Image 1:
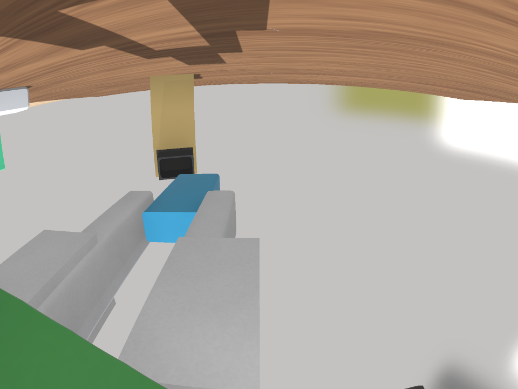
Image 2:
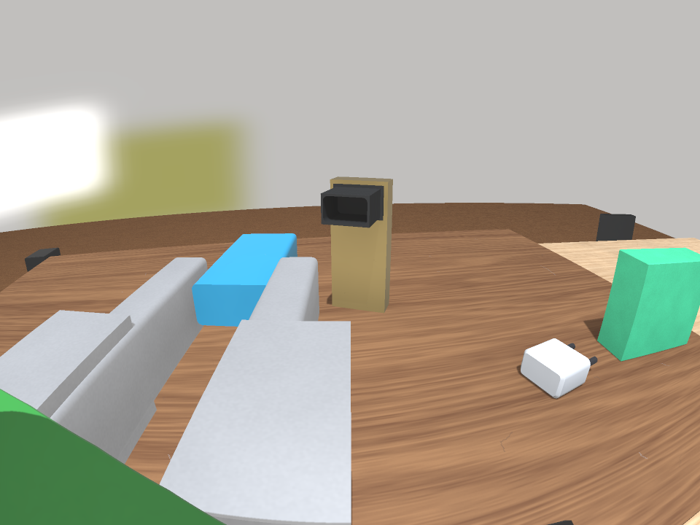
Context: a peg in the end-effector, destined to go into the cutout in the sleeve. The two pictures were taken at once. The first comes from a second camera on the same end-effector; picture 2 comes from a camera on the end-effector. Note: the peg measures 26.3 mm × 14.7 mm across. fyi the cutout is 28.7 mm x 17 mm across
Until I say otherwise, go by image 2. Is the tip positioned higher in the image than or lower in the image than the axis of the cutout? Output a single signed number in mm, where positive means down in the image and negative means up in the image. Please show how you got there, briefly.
Tip at (269,249), cutout at (344,210)
Gap along the axis ≈ 73.4 mm
Pushed straight in, it lands at (325,215)
Its miss has a component of 5.8 px down in the image
Scale that way ≈ 1.57 px/mm
Offset = 5.8 / 1.57 = 3.7 mm
Answer: 3.7
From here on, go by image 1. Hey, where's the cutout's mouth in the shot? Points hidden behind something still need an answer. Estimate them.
(176,167)
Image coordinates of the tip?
(199,185)
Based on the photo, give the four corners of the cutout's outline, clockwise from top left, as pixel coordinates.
(159,159), (191,156), (193,175), (160,178)
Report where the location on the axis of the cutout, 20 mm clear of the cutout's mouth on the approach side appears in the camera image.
(176,172)
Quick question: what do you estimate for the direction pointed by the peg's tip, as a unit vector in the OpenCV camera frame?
[0.00, -0.33, 0.94]
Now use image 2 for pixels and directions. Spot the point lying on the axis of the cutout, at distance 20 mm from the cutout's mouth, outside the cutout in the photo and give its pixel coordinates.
(333,217)
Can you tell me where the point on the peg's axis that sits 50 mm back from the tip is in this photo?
(241,292)
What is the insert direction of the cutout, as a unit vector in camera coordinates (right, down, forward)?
[0.30, -0.32, 0.90]
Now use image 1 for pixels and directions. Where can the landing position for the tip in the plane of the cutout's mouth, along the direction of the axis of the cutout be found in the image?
(190,162)
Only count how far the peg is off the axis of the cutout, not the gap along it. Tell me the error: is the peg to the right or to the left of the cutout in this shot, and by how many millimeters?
To the right, 13.0 millimeters
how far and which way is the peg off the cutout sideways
13.0 mm right
